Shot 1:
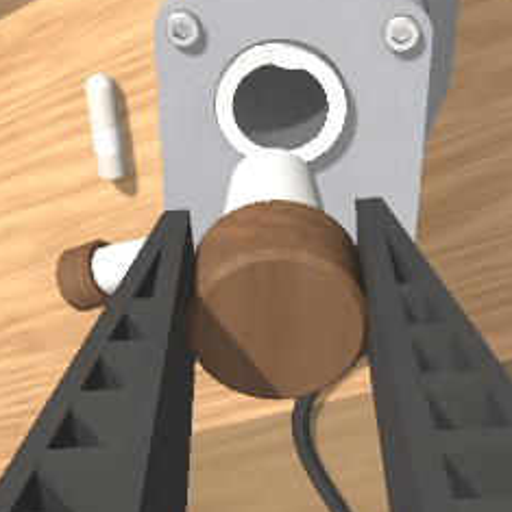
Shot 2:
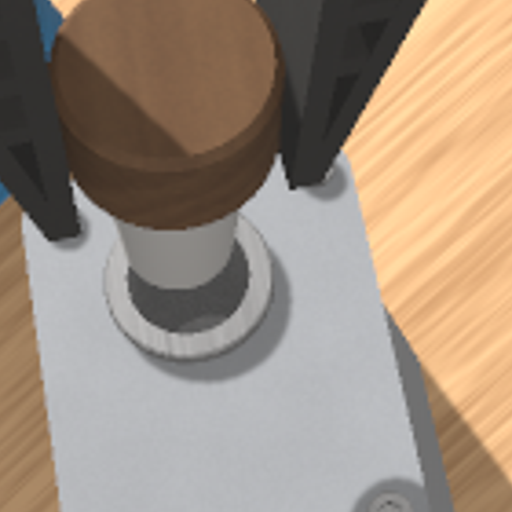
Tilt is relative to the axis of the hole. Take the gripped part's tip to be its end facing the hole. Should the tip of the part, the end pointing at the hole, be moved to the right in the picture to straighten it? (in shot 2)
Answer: Yes
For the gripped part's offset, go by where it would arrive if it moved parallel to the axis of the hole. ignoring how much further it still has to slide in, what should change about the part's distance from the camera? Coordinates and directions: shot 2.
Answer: make it farther
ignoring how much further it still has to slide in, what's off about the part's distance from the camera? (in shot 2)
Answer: it's too close
